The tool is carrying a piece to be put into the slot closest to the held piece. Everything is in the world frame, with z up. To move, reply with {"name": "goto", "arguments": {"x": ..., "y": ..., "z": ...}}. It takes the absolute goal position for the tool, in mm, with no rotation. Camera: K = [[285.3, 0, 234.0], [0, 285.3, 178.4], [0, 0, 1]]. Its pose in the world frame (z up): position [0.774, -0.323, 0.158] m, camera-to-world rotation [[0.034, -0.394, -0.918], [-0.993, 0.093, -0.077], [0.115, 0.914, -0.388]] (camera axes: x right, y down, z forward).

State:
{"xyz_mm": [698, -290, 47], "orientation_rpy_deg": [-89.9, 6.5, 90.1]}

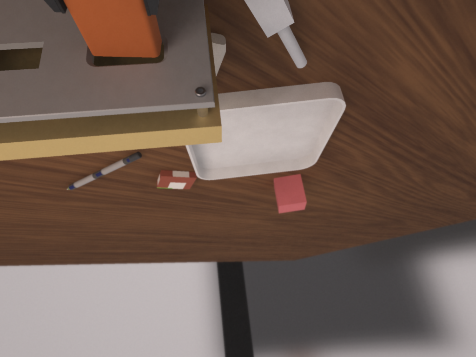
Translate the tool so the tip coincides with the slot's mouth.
{"name": "goto", "arguments": {"x": 698, "y": -290, "z": 48}}
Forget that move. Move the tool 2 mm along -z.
{"name": "goto", "arguments": {"x": 698, "y": -290, "z": 45}}
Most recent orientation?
[-89.9, 6.5, 90.1]
